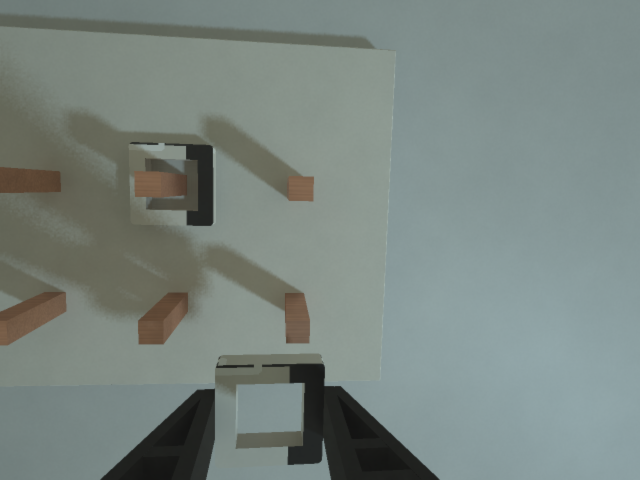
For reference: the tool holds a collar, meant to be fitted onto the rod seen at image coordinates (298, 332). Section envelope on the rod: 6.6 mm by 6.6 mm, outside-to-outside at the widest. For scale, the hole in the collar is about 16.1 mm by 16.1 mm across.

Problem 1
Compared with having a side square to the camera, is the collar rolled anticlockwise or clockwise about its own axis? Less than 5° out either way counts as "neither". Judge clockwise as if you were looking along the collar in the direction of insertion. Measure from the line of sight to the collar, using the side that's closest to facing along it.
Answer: neither
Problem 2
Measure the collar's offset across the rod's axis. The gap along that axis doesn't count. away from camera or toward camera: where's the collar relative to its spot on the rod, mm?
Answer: away from camera, 13.8 mm
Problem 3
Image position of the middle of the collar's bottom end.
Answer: (270, 402)
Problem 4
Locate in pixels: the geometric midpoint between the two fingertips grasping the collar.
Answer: (270, 407)
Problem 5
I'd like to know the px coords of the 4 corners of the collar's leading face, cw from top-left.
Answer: (218, 354), (322, 352), (319, 447), (218, 452)
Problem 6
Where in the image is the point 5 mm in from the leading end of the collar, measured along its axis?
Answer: (270, 413)
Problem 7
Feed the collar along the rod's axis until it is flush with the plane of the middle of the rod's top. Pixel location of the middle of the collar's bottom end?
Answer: (271, 380)
